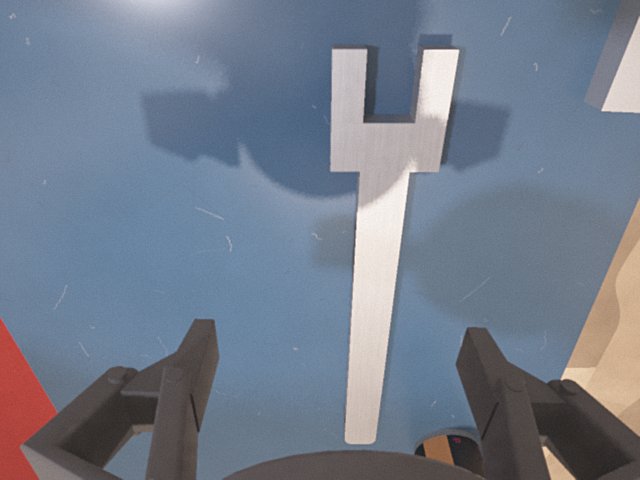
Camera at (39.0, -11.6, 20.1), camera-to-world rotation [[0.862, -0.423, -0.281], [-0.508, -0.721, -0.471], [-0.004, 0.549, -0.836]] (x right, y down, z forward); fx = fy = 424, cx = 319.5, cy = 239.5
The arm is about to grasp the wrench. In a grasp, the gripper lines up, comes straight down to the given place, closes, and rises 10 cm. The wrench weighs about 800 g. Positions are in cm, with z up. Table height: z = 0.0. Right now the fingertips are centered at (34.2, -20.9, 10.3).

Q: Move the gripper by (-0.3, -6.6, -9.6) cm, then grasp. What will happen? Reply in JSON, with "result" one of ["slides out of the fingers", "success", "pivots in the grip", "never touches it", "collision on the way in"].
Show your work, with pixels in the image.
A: Open fingertips: (316, 288) and (451, 293)
Their height above the table: 0.7 cm
Way in: clear.
The fingers overlap it by 0.6 cm from their tips.
Width at the pads: 2.3 cm
Once gripped, the pads press on it head-on.
Weight: about 800 g
Center of mass: (372, 282), 0.6 cm horizontally from the middle of where it's gripped
The pads can hold that.
Answer: {"result": "success"}
